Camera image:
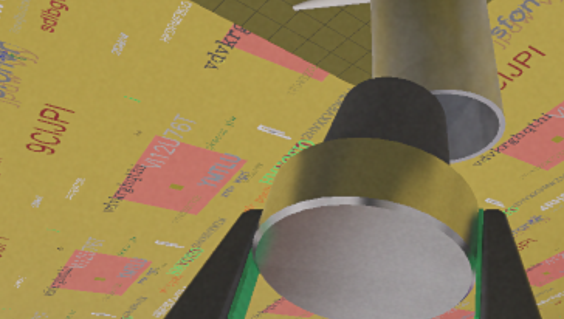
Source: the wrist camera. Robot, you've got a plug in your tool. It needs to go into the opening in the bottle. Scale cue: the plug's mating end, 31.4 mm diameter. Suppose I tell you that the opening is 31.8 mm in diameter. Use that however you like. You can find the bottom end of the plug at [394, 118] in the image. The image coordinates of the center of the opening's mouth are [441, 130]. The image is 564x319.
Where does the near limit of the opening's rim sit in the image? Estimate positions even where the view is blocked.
[440, 94]

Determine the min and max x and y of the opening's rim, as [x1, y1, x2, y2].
[381, 93, 499, 161]

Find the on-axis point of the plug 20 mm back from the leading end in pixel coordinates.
[383, 177]

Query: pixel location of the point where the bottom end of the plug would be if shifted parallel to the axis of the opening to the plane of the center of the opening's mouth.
[393, 107]

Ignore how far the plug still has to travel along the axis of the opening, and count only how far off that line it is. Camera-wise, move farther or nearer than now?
Farther

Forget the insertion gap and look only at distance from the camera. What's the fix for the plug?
Move it away from the camera.

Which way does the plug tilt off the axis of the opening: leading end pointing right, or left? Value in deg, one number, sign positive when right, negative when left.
8

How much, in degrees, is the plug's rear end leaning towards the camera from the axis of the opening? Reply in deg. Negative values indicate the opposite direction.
13

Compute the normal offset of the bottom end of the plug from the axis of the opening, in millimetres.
17
